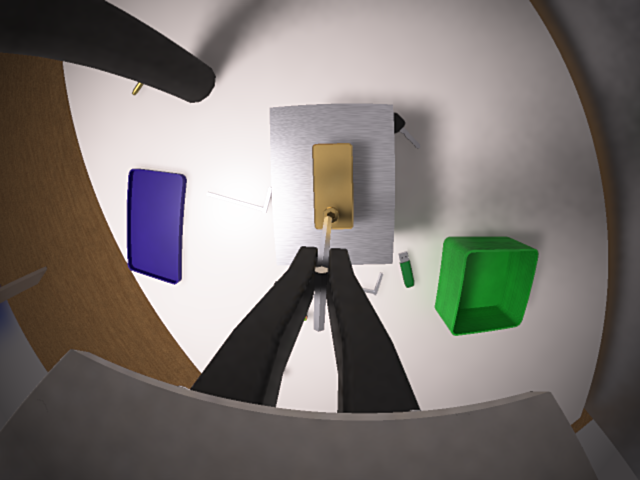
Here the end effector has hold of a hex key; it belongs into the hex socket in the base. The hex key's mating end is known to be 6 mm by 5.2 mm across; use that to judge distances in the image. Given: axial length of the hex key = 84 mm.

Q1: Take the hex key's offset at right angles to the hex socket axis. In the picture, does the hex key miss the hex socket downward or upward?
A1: It misses downward in the picture.
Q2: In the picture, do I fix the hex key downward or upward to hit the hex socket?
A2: Fix it upward in the picture.
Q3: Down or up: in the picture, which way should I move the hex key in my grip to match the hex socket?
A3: up
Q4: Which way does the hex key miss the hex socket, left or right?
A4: left
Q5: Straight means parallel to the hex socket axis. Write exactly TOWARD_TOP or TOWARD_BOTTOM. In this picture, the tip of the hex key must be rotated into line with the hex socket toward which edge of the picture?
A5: TOWARD_BOTTOM
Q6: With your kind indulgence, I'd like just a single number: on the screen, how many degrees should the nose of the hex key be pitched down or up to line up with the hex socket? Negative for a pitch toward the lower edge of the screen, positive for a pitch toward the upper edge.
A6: -7°
